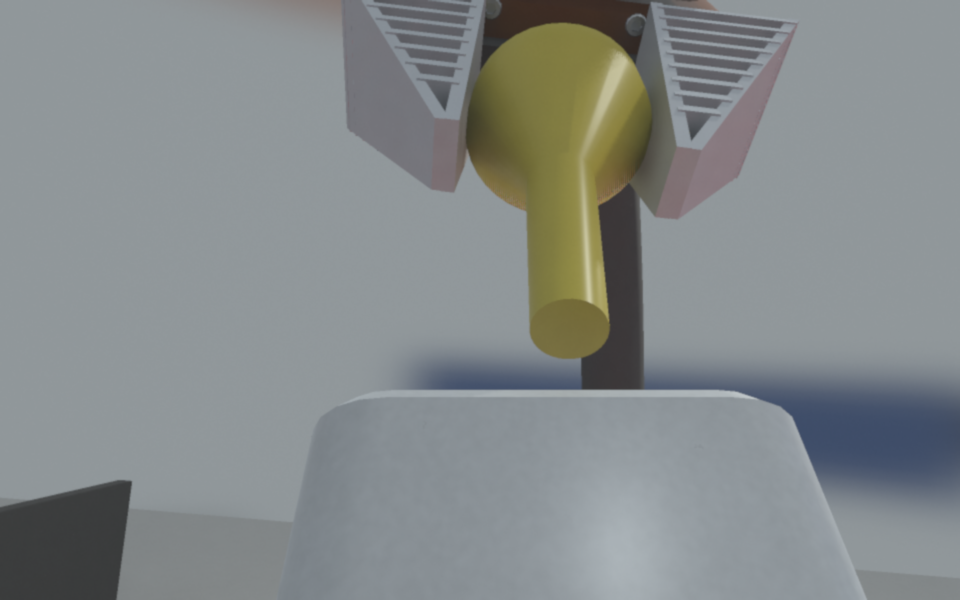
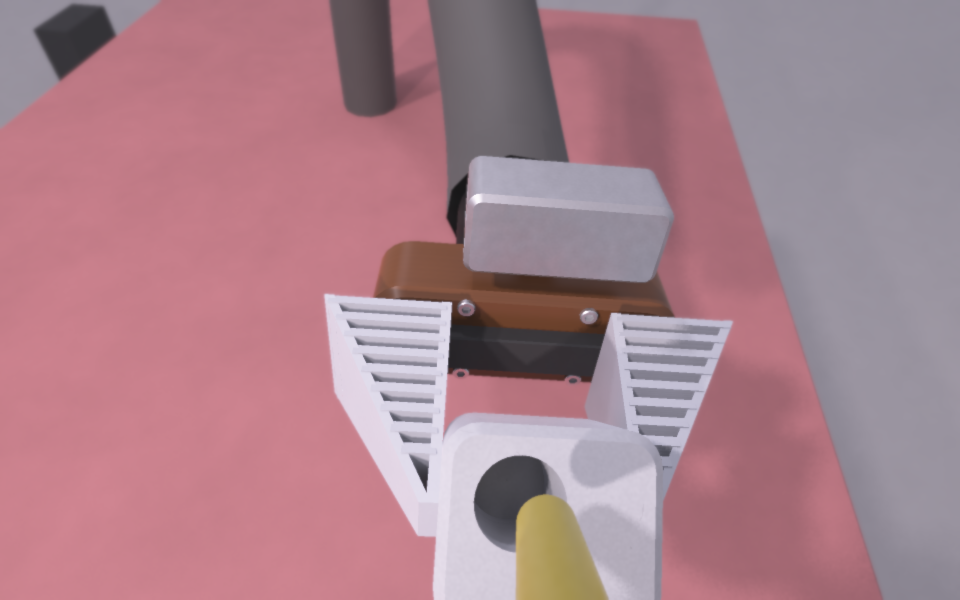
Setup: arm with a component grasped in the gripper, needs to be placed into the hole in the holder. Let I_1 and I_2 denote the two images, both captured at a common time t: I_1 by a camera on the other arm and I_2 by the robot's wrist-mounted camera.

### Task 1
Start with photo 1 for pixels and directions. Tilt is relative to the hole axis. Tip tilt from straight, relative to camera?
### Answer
11° toward the camera.
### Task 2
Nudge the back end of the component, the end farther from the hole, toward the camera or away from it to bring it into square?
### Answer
Toward the camera
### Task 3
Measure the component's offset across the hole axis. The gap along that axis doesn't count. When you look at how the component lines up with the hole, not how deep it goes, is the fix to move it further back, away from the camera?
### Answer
Yes
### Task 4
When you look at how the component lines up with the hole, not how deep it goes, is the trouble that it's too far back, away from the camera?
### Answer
No
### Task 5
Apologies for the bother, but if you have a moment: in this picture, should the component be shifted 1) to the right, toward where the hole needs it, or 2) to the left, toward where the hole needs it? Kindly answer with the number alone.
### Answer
1
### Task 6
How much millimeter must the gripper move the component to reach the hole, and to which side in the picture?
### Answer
1.9 mm to the right
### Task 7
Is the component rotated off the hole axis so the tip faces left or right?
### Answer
left
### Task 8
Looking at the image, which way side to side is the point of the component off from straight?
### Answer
Left
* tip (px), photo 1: (569,330)
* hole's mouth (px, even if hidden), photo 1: (605,457)
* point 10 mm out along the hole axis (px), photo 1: (592,375)
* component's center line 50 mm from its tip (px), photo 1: (558,154)
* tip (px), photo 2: (546,524)
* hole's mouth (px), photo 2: (520,503)
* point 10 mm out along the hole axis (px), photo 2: (528,516)
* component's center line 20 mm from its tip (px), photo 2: (559,591)
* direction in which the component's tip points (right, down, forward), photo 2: [0.03, -0.03, 1.00]
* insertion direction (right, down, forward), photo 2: [-0.06, 0.14, 0.99]
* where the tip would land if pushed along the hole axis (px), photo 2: (531,502)
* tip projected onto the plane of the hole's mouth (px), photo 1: (585,456)
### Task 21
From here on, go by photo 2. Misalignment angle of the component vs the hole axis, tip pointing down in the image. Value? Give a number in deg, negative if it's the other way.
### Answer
-10
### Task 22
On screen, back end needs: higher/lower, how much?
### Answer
Higher, 10°
